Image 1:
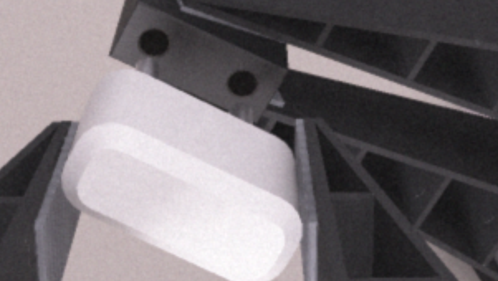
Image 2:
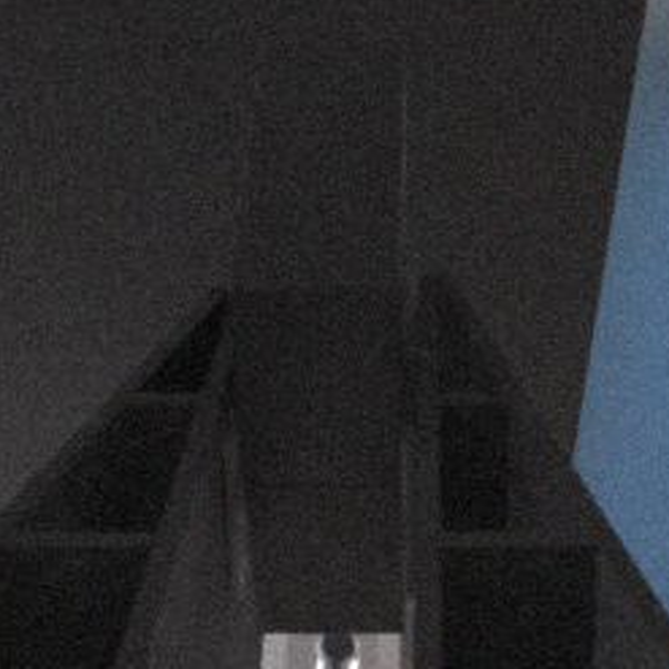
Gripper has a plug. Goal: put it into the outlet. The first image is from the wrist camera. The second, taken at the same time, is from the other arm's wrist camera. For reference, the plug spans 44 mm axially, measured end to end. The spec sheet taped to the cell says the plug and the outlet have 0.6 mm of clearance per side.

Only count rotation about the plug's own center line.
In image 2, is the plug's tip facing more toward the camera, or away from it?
toward
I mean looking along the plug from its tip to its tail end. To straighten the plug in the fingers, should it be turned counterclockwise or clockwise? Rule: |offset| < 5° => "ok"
clockwise
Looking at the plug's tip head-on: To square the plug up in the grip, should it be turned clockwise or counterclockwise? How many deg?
28° clockwise
